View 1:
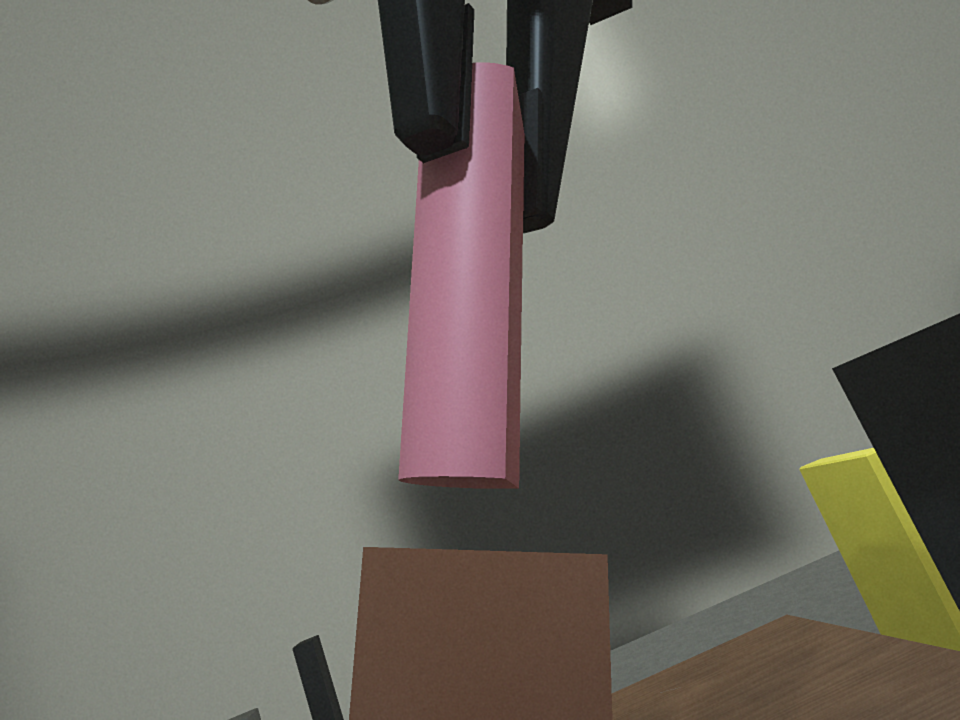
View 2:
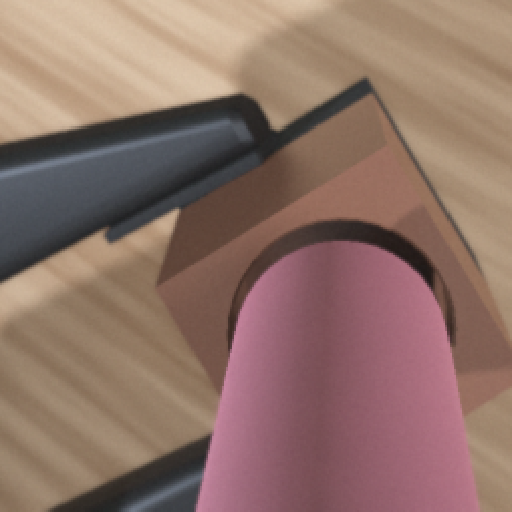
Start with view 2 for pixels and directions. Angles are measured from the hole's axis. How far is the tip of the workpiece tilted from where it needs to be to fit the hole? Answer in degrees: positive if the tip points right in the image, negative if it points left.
+3°
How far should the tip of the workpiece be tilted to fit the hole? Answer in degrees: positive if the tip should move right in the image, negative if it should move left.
-3°
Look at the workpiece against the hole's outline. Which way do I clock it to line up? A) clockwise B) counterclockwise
B
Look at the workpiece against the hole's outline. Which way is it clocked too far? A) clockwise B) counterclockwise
A
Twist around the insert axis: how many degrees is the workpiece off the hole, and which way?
9°, clockwise
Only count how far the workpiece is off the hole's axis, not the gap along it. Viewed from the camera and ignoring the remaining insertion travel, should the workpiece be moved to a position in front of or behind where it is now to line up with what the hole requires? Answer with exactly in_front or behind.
behind
